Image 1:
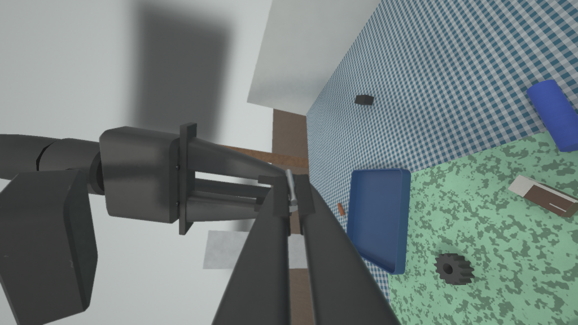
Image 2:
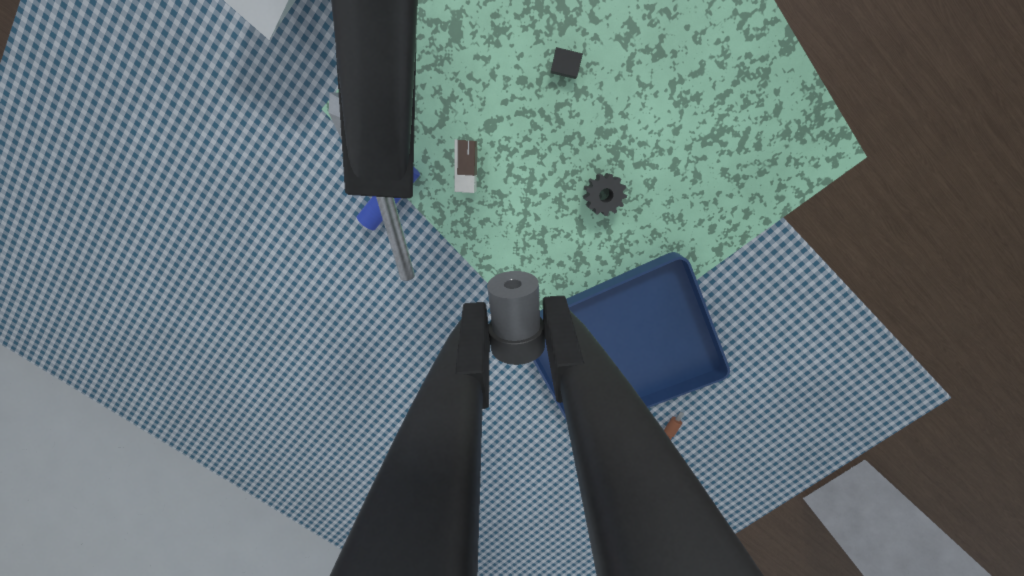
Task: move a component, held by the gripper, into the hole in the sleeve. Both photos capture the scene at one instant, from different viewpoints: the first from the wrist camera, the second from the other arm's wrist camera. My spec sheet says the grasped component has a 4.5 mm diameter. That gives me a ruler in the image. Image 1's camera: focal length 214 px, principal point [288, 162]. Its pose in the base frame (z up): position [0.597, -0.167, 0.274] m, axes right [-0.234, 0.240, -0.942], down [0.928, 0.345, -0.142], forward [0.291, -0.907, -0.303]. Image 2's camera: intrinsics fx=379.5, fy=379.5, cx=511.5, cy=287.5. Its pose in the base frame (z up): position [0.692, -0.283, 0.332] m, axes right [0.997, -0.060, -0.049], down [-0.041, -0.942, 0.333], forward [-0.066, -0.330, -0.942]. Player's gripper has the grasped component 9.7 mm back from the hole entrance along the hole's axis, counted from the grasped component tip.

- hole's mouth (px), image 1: [290, 203]
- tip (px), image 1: [288, 171]
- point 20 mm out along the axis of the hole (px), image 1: [291, 215]
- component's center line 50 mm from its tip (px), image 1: [293, 200]
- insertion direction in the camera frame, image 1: [-0.02, -0.30, 0.95]
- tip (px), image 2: [408, 278]
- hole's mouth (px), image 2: [512, 283]
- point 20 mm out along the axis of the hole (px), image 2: [508, 228]
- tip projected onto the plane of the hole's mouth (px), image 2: [414, 303]
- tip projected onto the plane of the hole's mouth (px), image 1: [288, 167]
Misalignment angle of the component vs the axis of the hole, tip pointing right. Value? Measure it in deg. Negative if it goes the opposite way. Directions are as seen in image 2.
2
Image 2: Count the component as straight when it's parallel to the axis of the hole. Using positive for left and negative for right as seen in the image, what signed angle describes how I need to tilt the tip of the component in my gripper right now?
2°
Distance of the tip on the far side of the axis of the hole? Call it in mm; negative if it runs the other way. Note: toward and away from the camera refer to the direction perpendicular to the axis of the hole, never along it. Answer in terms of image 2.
-2.4
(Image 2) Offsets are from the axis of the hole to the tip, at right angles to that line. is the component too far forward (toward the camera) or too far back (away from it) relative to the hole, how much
too far forward, 2.4 mm
